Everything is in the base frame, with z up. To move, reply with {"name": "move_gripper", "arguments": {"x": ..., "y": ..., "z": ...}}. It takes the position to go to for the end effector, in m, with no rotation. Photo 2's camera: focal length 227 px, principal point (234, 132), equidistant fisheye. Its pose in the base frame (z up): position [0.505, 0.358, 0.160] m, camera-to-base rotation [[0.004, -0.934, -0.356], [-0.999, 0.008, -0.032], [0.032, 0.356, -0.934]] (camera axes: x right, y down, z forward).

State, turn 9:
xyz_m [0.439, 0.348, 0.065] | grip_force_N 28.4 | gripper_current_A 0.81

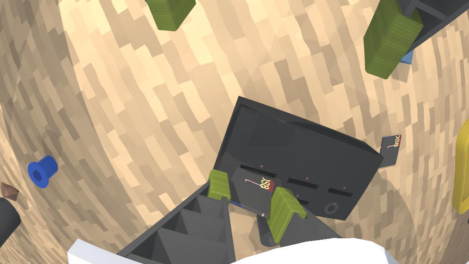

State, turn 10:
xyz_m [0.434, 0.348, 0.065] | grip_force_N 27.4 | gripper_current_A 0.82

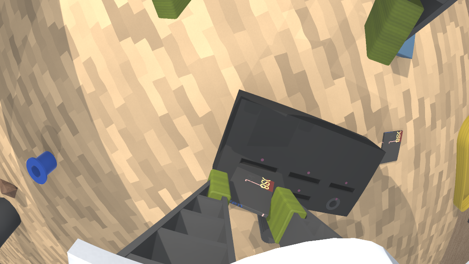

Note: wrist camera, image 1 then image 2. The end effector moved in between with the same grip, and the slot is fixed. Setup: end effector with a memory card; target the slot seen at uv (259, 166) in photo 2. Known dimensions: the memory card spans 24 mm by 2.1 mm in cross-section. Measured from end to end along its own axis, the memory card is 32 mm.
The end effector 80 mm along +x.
{"name": "move_gripper", "arguments": {"x": 0.514, "y": 0.348, "z": 0.065}}
